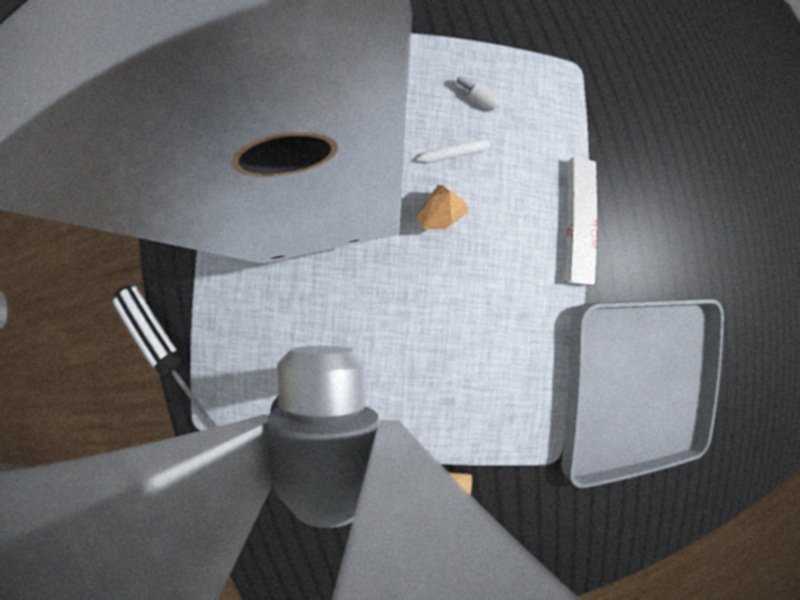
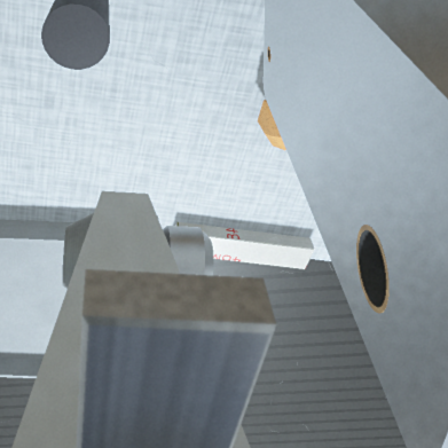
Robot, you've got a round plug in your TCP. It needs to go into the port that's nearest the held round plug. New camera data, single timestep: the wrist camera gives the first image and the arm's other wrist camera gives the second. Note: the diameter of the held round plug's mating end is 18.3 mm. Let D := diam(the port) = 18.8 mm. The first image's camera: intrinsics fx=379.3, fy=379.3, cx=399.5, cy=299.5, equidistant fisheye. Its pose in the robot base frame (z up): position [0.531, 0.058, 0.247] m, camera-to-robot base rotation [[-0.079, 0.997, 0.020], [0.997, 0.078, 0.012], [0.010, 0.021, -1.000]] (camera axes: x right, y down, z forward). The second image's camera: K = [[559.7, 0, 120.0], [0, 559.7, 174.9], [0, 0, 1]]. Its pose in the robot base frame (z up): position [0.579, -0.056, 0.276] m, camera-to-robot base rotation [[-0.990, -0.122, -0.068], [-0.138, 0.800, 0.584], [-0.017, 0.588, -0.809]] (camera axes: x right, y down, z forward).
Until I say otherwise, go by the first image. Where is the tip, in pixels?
(321, 349)
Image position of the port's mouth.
(284, 156)
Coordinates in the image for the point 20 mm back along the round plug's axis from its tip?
(324, 441)
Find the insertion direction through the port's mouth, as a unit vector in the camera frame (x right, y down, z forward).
[-0.19, -0.98, -0.02]
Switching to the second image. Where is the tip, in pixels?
(208, 263)
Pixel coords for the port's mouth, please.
(371, 268)
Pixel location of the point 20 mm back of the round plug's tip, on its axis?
(131, 259)
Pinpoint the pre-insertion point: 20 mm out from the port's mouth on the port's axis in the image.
(288, 274)
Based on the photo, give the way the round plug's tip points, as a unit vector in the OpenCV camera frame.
[1.00, 0.06, 0.04]
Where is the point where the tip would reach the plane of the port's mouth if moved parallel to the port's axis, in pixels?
(364, 250)
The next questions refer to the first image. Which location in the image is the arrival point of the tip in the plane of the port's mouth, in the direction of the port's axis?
(290, 166)
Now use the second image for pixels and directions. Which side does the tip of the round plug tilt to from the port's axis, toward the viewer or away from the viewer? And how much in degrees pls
9 deg away
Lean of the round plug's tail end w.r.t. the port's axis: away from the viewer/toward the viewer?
toward
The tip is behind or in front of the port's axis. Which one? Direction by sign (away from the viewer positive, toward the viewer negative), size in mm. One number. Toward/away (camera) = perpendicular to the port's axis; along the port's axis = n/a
3.6
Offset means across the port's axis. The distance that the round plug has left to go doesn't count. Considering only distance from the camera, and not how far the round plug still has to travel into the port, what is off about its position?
It is too far from the camera
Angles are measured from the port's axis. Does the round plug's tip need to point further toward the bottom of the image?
No
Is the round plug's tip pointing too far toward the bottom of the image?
Yes
